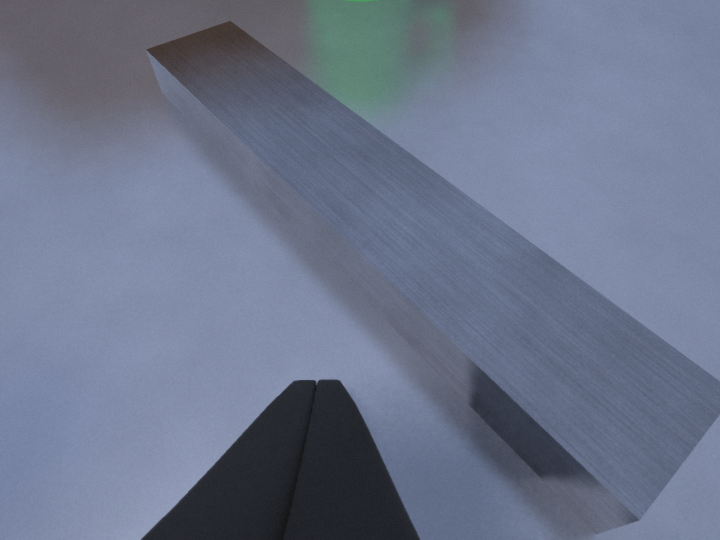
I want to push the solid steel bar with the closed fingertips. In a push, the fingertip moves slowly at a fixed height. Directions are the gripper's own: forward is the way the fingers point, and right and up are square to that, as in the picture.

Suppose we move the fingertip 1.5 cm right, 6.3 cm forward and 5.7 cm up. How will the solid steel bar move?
It slides, and turns counterclockwise by about 10° (seen from above).

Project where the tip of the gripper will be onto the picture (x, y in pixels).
(364, 171)
